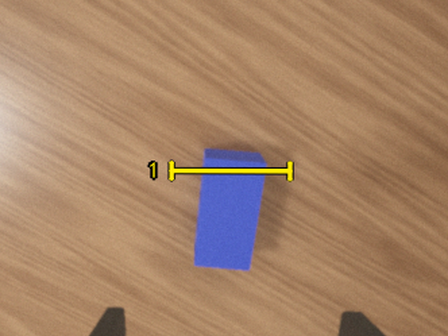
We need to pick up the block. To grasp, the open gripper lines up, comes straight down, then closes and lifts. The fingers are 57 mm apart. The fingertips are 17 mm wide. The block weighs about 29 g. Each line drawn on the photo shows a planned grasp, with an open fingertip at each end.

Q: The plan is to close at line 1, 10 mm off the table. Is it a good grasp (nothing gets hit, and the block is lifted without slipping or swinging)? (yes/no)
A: yes
